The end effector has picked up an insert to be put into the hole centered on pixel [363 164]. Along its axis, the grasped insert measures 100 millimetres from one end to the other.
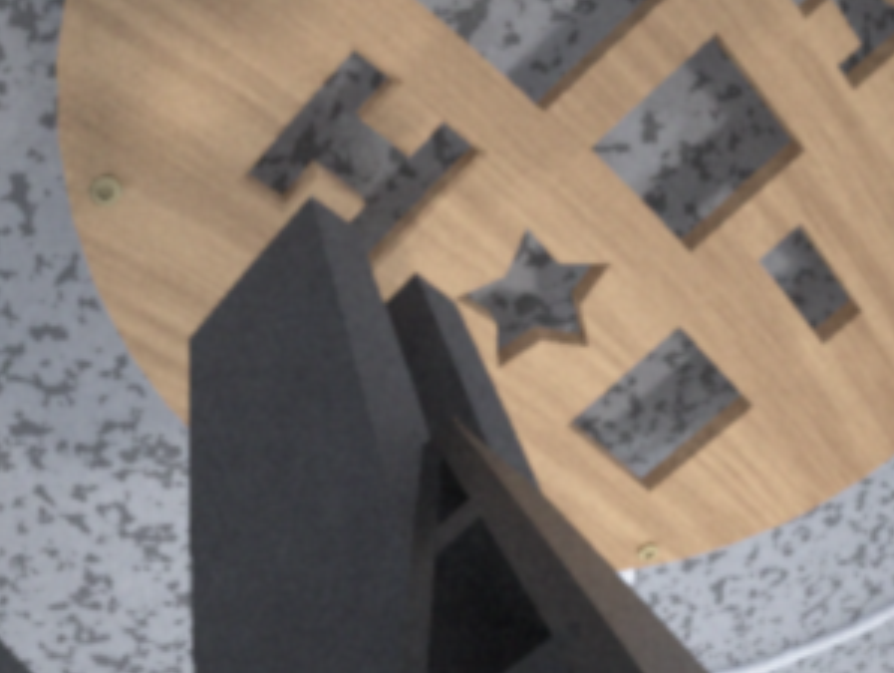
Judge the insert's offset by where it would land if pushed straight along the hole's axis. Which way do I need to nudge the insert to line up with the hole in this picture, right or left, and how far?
Right, 14.7 mm

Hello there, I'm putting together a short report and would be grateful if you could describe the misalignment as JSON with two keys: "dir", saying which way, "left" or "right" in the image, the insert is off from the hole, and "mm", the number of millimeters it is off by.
{"dir": "left", "mm": 14.7}

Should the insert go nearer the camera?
Yes

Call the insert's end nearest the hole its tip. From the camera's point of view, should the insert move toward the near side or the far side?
Toward the near side.

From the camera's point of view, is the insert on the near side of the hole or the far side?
The far side.
